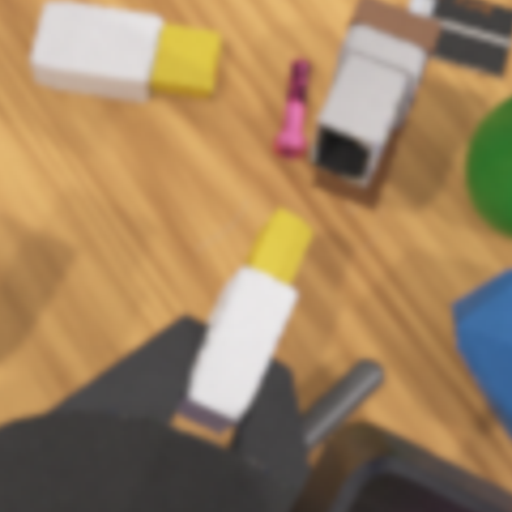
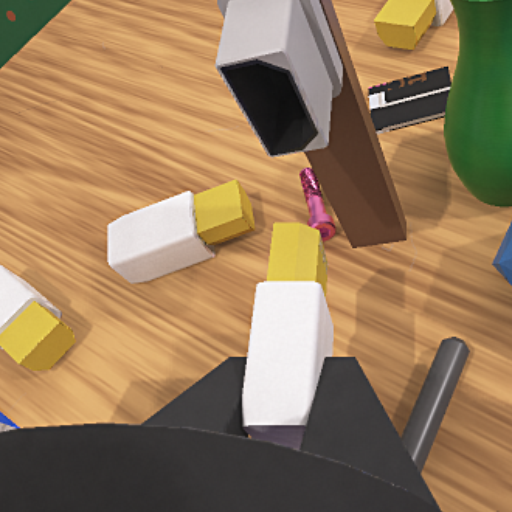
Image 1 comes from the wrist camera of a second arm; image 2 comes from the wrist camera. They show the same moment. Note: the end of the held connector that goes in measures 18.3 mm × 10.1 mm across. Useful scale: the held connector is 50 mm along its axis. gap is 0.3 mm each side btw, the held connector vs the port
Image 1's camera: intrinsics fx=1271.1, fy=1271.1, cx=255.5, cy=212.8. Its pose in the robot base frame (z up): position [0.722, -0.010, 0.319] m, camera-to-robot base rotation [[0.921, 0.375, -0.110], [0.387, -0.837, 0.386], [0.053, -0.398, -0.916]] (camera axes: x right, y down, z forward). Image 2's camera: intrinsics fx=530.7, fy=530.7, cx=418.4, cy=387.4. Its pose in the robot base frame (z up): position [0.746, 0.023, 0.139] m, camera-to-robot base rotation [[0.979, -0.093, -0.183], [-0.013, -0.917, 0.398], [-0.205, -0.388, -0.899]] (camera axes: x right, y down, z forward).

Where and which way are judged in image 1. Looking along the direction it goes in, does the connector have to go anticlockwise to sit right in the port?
Yes
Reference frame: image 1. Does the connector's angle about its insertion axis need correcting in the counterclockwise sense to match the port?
Yes.
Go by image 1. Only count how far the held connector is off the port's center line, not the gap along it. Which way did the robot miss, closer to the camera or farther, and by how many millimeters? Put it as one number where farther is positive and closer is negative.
+32 mm
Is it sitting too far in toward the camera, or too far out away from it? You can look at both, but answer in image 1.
Too far out away from it
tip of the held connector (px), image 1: (287, 228)
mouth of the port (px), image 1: (342, 155)
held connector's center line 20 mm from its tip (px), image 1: (255, 301)
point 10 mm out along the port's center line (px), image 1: (325, 193)
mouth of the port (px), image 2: (275, 109)
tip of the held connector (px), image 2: (303, 247)
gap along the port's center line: 8 mm
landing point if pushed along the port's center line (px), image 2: (305, 223)
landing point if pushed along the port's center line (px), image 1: (299, 202)
